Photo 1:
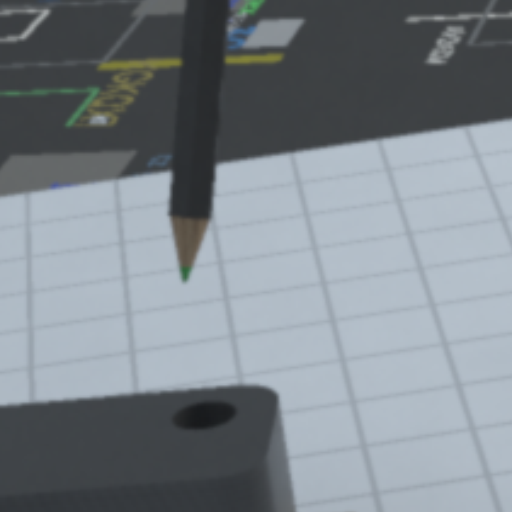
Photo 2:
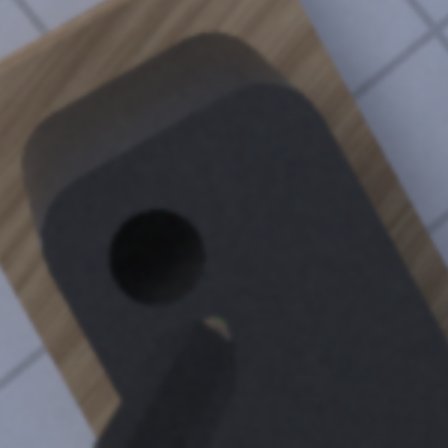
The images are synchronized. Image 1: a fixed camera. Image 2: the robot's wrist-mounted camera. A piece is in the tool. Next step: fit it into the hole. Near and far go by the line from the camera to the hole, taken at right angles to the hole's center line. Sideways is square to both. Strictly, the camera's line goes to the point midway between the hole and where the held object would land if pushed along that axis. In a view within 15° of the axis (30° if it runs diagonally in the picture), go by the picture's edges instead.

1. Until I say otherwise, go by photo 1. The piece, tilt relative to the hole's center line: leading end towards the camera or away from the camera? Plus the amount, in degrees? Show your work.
If it were straight, the piece would be seen about 68° from end-on
It's seen about 85° from end-on
Its tail end leans 85 - 68 = 17° away from the camera, so its leading end points towards the camera
Answer: 17 degrees towards
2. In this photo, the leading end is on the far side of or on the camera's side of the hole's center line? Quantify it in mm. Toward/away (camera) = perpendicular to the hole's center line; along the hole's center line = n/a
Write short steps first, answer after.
Photo 1: leading end at (184, 282), hole at (204, 415)
Photo 2: leading end at (220, 321), hole at (157, 257)
Let g be the gap along the axis, d the offset away from photo 1's camera, and s the offset to the right in photo 1
s ≈ 0.4 mm
In photo 1 it looks 26.3 mm out along the axis: 0.91 g + 0.41 d = 26.3
In photo 2 it looks 3.5 mm across the axis (right is positive): -0.97 d - 0.24 s = 3.5
Solving: g = 30.6 mm, d = -3.7 mm
Answer: 3.7 mm to the camera's side
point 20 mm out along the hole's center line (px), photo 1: (189, 325)
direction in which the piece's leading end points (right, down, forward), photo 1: [-0.10, 0.98, 0.14]
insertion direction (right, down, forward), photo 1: [0.11, 0.89, 0.44]
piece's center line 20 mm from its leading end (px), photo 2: (186, 384)
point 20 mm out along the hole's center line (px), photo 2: (182, 311)
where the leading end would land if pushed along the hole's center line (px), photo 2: (176, 237)
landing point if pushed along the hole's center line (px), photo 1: (207, 422)
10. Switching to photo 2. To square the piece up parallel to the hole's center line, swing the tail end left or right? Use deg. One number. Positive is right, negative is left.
+19
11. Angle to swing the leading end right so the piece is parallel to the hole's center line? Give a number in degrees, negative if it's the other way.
-19
